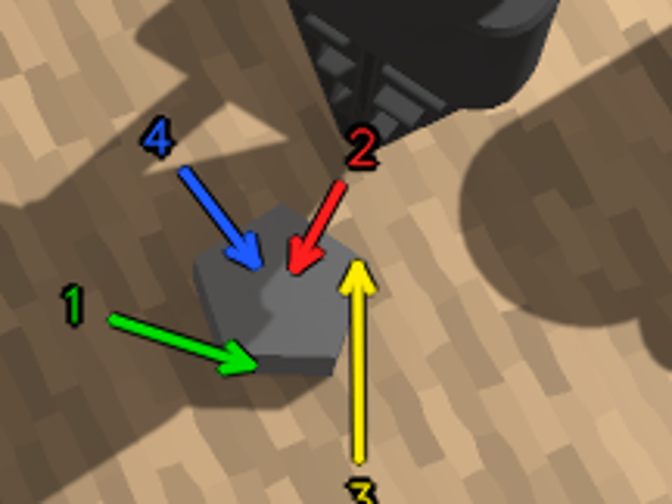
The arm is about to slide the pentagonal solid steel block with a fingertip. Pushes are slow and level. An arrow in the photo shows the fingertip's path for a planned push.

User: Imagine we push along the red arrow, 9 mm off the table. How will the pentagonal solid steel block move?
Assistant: It slides along with almost no turn.

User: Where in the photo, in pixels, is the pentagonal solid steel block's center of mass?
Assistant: [280, 296]

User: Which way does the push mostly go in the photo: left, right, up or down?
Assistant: down

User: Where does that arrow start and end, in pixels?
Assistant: From [340, 185] to [295, 268]
